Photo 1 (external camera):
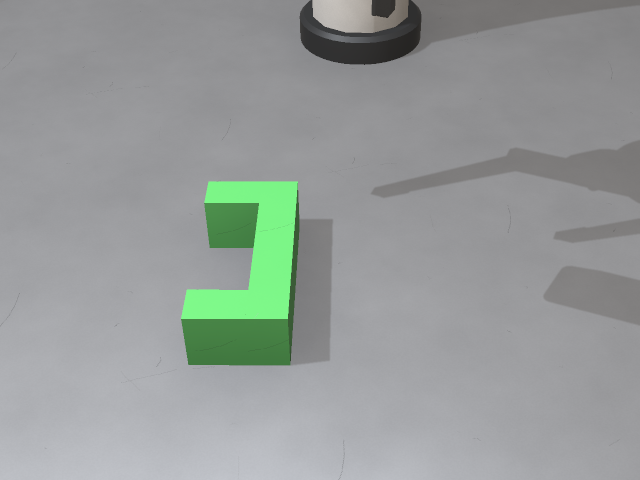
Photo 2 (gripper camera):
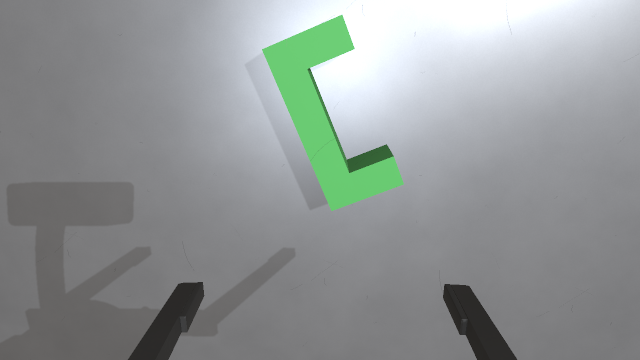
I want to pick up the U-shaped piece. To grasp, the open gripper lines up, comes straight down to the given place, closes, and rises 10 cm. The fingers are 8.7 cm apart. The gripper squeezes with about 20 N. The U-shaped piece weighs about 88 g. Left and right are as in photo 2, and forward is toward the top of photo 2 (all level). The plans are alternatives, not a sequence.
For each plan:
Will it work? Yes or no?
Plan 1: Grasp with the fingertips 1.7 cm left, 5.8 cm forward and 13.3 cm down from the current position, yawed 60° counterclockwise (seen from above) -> No
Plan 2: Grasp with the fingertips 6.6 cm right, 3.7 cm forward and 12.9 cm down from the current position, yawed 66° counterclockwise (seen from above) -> No
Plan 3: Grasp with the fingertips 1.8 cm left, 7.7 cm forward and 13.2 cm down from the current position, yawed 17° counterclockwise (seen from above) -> Yes
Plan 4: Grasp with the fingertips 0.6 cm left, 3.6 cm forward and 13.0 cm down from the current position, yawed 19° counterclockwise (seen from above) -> Yes
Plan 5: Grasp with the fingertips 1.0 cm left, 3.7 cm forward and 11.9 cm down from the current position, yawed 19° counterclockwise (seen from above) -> Yes
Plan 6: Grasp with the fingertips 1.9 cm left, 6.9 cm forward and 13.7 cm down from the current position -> Yes
